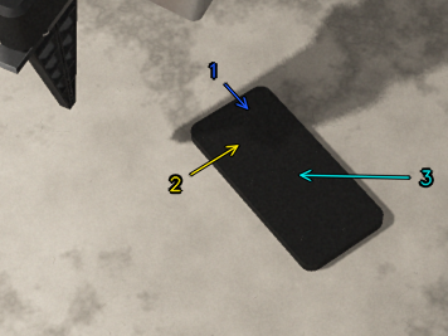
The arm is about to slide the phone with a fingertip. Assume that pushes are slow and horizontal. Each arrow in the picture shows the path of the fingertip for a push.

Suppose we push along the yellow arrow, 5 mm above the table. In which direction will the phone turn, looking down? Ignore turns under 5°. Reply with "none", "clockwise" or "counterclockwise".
clockwise
